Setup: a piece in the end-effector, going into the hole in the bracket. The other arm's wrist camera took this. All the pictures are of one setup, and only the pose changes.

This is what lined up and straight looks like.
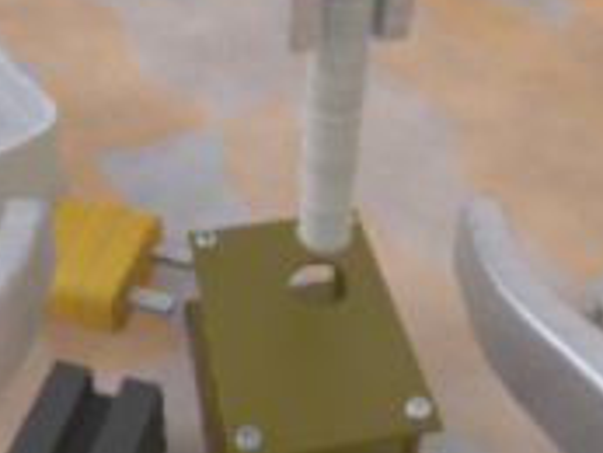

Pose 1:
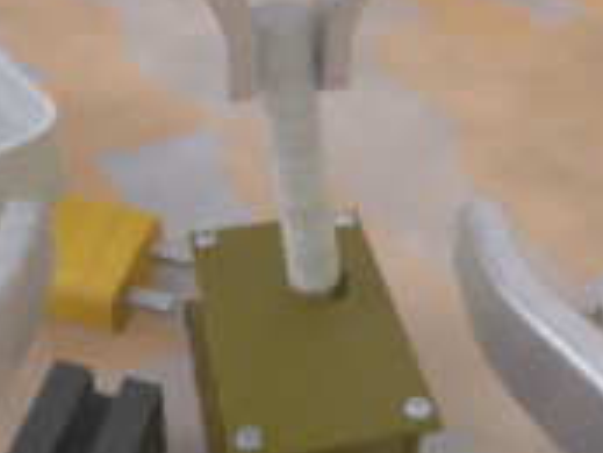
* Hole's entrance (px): (320, 283)
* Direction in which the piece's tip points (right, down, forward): [0.14, 0.84, 0.53]

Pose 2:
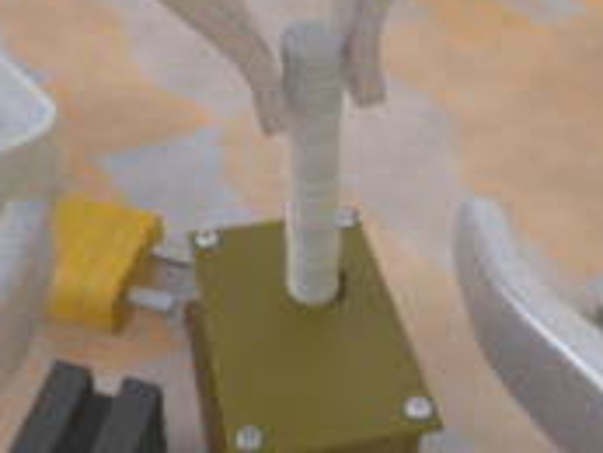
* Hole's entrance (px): (320, 283)
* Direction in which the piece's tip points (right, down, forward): [0.04, 0.79, 0.61]

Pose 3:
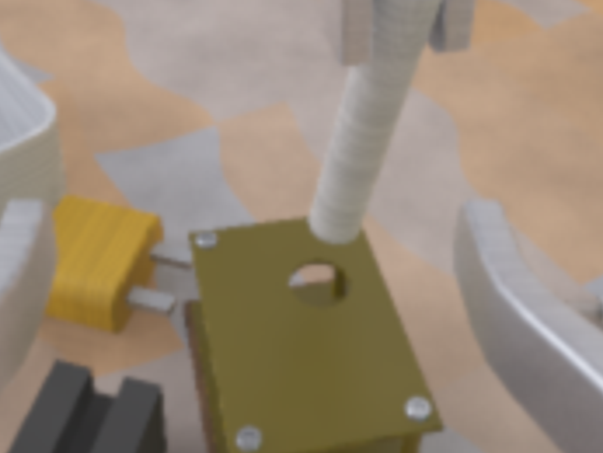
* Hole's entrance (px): (320, 283)
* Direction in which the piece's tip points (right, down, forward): [-0.12, 0.71, 0.70]

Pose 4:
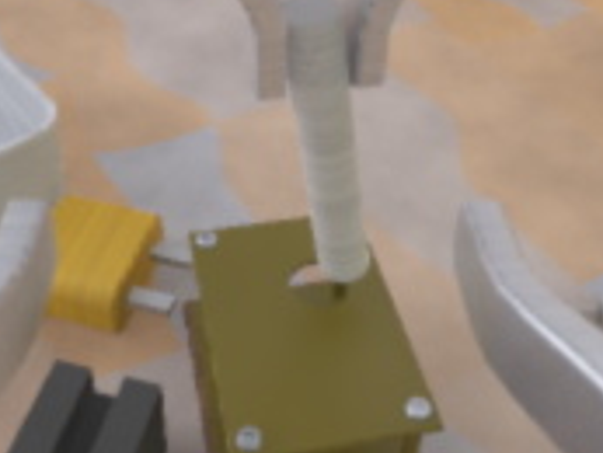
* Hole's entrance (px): (320, 283)
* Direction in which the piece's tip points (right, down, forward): [0.15, 0.78, 0.60]

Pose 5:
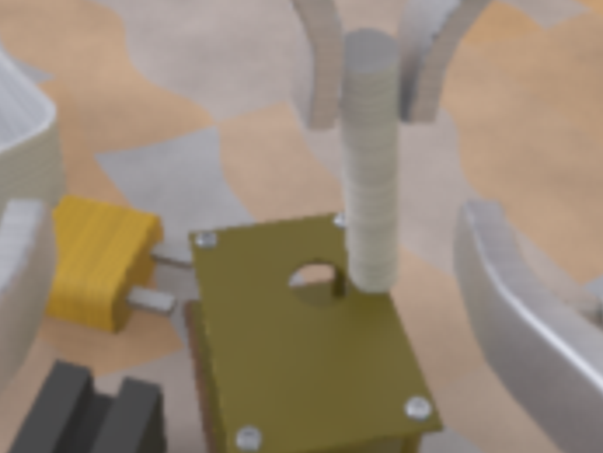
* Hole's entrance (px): (320, 283)
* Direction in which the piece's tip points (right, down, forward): [0.11, 0.72, 0.69]

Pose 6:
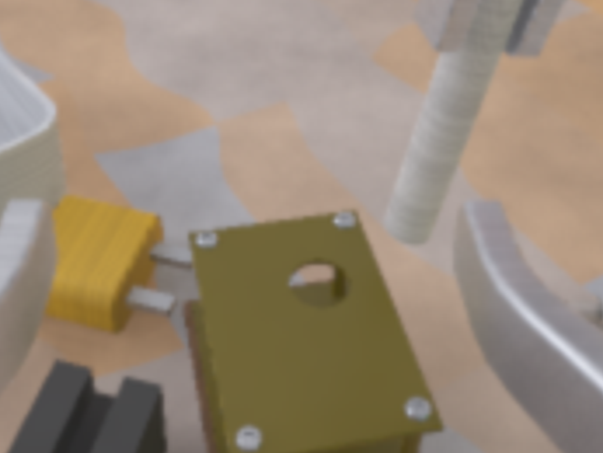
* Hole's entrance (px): (320, 283)
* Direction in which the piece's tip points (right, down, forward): [-0.15, 0.80, 0.59]
